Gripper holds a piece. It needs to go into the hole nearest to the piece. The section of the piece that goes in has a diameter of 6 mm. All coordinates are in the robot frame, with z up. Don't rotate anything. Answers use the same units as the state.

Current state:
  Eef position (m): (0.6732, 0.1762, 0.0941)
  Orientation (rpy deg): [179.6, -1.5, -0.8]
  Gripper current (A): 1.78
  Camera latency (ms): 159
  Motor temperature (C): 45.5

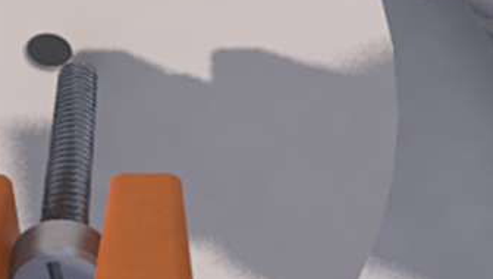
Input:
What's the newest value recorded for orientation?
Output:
[179.6, -1.5, -0.8]
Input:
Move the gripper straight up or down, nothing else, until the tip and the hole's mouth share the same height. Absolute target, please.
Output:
(0.6732, 0.1762, 0.0915)
